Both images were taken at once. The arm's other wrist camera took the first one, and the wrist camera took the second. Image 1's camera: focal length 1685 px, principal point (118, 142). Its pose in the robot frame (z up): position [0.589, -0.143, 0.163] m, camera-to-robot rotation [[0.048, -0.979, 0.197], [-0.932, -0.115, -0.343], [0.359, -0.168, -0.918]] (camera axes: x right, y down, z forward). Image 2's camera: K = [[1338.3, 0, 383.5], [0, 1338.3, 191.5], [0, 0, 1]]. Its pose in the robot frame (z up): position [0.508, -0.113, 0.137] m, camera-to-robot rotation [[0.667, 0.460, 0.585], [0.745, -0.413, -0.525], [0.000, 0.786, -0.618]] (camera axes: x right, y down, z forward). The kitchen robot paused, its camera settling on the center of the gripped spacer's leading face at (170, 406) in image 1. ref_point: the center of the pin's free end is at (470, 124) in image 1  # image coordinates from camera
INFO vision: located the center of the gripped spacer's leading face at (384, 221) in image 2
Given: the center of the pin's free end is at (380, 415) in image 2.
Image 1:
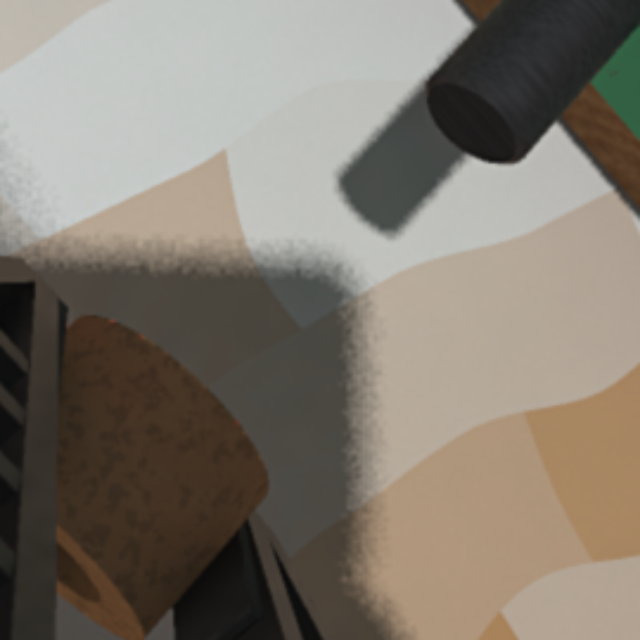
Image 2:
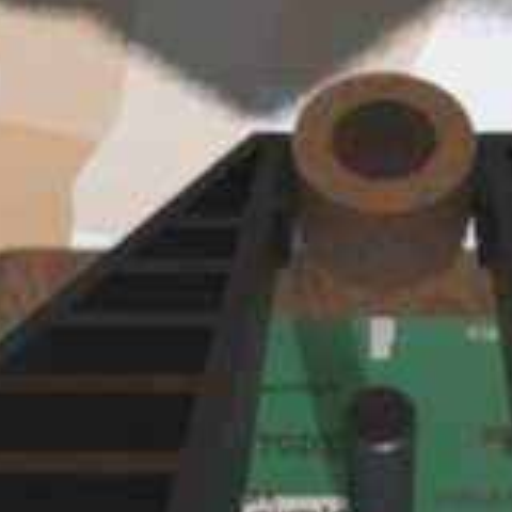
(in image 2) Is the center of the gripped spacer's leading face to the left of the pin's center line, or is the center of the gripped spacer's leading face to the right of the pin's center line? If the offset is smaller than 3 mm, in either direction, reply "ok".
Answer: ok

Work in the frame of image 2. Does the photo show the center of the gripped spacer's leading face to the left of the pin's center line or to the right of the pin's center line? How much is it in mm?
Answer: 1 mm right

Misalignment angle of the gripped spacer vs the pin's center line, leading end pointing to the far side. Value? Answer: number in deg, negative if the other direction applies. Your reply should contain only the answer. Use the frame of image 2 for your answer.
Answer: 0

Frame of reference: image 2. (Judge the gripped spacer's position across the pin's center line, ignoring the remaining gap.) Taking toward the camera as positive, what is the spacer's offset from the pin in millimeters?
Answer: -7 mm

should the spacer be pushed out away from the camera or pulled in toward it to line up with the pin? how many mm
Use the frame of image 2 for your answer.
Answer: pulled in toward the camera, 7 mm

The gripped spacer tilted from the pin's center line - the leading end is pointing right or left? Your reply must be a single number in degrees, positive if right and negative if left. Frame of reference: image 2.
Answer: 0
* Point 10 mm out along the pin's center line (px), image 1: (390, 213)
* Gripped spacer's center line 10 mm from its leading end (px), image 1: (77, 508)
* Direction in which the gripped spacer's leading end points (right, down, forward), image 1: [0.66, -0.65, 0.38]
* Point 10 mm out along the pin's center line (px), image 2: (379, 373)
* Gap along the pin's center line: 30 mm
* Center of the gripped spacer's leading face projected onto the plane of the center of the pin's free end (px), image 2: (384, 363)
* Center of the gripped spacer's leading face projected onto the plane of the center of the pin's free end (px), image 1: (416, 135)
